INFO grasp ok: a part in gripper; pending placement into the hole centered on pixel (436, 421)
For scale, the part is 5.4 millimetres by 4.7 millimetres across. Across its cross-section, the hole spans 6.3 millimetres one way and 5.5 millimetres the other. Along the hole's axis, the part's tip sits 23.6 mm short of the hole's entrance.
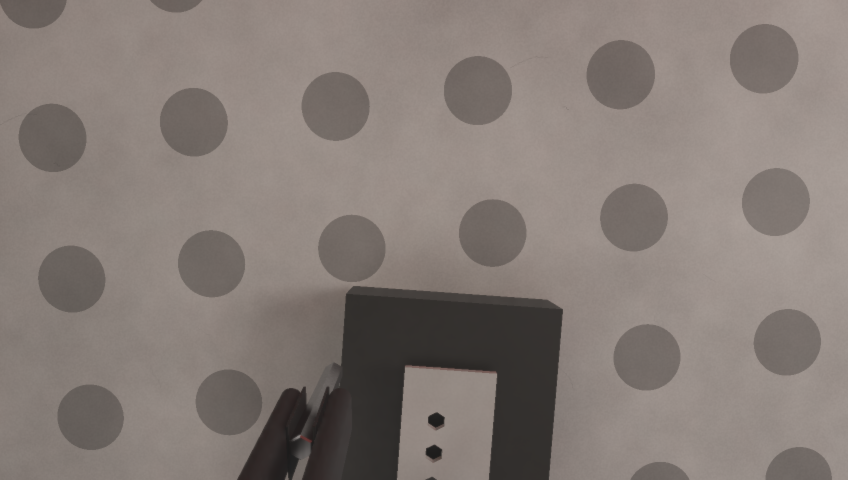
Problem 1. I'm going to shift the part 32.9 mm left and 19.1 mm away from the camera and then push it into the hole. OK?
No. That move goes the wrong way. Swing the part's rear end 4° towards the camera, pivoting on its tip. Turn it 4° clockwise, as seen from its rear end. Shift the part 32.9 mm right and 19.1 mm away from the camera. Then slide it straight in.
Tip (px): (334, 370)
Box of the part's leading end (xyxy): [325, 362, 342, 379]
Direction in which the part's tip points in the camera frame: [0.01, -0.11, 0.99]
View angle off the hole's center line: 22°
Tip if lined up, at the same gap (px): (439, 453)
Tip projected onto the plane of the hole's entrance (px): (345, 350)
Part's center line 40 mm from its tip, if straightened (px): (303, 427)
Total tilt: 4°
